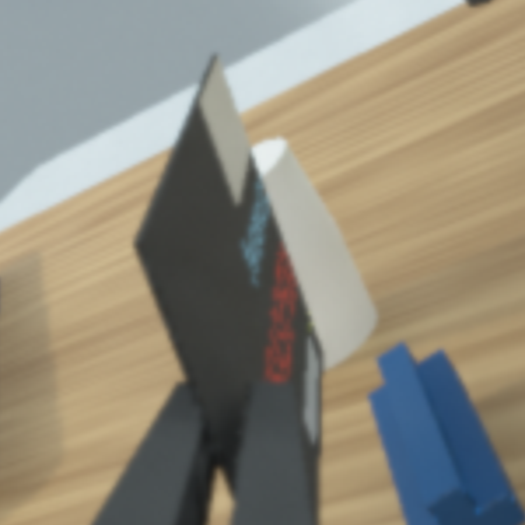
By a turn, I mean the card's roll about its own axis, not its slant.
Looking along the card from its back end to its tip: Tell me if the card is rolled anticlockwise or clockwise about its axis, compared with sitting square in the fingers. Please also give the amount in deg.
18.0 degrees anticlockwise
